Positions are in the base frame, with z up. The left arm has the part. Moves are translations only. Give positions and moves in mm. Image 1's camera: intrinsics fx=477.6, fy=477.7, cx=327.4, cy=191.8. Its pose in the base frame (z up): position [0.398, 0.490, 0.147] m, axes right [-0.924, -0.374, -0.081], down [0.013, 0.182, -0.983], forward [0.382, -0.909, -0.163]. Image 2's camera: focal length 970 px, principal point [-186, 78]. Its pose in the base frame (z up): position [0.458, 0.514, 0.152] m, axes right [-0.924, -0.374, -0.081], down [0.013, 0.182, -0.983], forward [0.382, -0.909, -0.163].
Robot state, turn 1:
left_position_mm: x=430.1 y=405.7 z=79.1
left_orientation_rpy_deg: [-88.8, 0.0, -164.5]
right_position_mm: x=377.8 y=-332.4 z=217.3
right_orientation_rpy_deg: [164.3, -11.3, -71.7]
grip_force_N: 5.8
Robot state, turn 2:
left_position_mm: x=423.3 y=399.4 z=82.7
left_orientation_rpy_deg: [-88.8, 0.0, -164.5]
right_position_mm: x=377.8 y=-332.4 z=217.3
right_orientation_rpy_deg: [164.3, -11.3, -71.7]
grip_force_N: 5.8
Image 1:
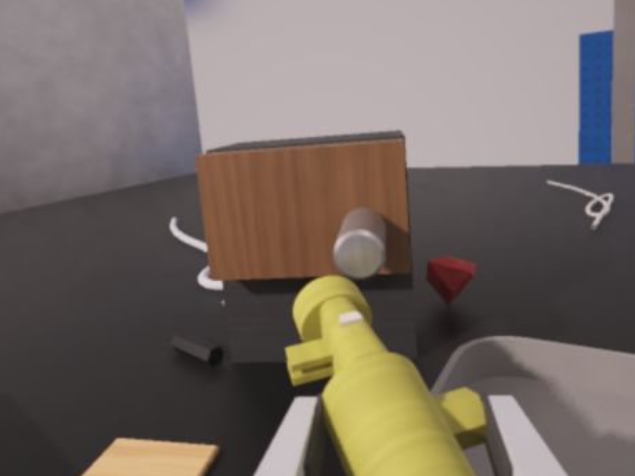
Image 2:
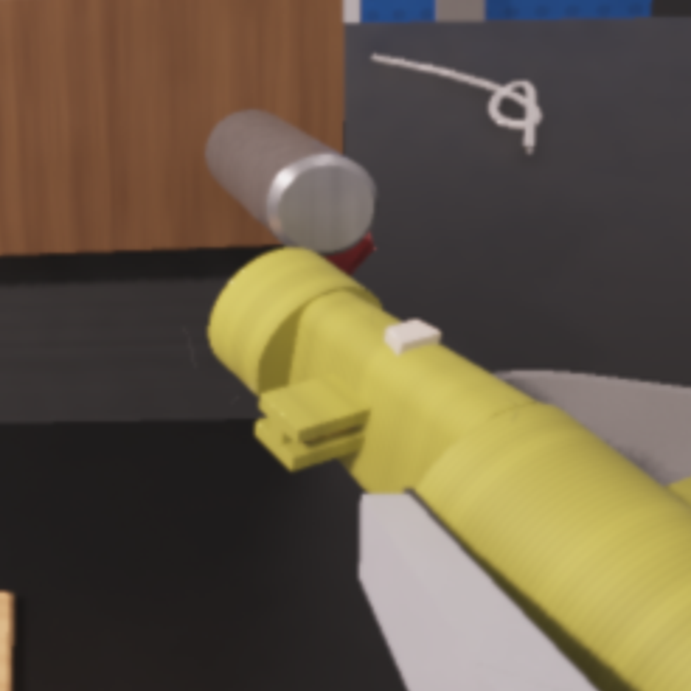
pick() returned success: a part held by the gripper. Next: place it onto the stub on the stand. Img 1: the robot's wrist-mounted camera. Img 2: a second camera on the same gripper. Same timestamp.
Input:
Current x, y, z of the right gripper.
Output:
x=377.8 y=-332.4 z=217.3
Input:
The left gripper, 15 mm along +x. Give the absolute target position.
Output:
x=438.3 y=399.4 z=82.7
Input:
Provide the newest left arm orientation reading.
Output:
[-88.8, 0.0, -164.5]
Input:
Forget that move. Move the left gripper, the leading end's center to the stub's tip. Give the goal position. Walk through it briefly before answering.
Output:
Now at x=423.3 y=399.4 z=82.7
Move by x=-7.8 y=-8.5 z=12.4
x: 423.3 - 7.8 = 415.5
y: 399.4 - 8.5 = 390.9
z: 82.7 + 12.4 = 95.1
Final answer: x=415.5 y=390.9 z=95.1
